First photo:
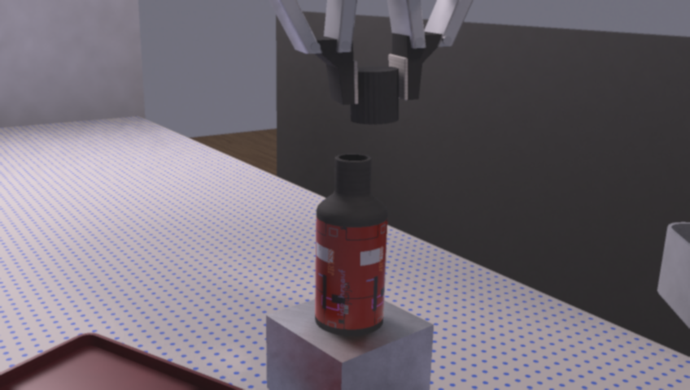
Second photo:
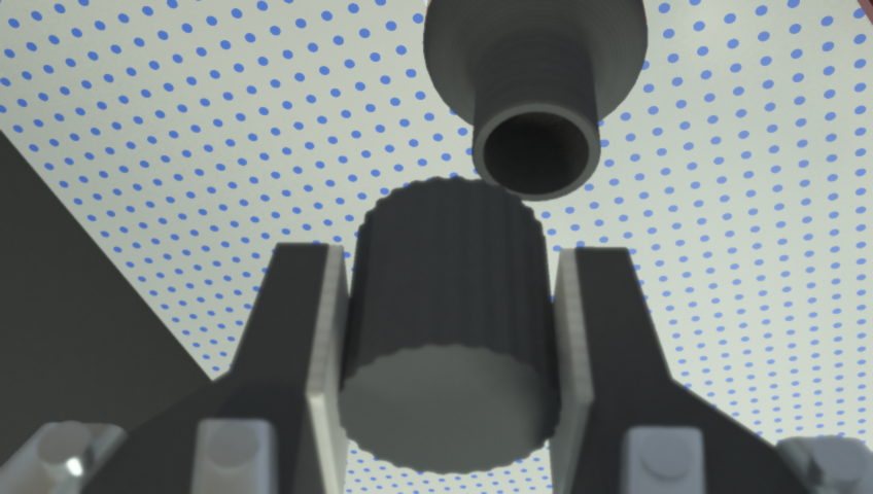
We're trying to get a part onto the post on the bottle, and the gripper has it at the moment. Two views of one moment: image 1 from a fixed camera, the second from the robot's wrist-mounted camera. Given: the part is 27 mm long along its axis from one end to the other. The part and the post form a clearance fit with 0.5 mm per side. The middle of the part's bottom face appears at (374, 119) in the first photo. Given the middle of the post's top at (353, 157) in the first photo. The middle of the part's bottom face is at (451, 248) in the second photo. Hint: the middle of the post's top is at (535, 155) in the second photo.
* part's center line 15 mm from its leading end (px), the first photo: (374, 91)
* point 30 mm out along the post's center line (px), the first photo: (354, 100)
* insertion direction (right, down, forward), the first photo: [-0.02, 0.96, 0.28]
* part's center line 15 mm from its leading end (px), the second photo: (449, 335)
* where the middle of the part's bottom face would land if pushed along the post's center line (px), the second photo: (458, 156)
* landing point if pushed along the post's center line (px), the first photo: (373, 156)
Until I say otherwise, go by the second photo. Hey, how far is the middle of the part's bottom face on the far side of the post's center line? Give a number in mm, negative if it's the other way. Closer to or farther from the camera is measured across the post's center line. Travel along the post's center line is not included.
0.7
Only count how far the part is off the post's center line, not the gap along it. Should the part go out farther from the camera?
No
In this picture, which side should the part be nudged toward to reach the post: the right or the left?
It should be nudged toward the right.
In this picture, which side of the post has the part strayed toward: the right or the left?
It has strayed toward the left.
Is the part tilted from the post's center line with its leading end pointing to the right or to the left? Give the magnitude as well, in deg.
3 deg left
